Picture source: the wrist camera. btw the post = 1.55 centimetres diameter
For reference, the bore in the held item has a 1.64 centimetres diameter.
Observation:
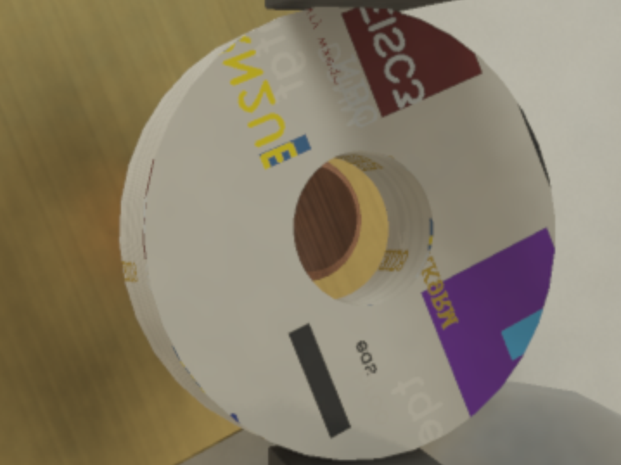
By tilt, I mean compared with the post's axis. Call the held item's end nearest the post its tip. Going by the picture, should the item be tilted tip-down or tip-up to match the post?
tip-down
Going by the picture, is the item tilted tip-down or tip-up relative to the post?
tip-up
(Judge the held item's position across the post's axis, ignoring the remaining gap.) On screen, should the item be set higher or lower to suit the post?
higher
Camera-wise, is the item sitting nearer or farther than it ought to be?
nearer
